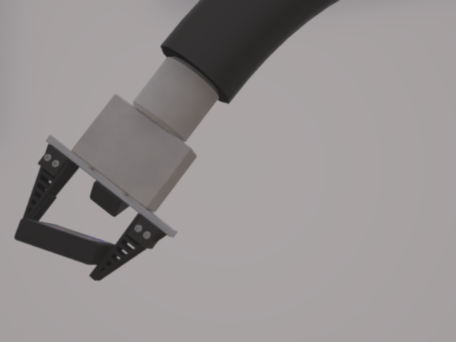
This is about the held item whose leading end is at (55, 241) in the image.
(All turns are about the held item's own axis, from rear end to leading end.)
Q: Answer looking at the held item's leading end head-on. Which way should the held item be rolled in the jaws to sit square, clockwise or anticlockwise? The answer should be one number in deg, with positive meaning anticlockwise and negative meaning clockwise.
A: -19
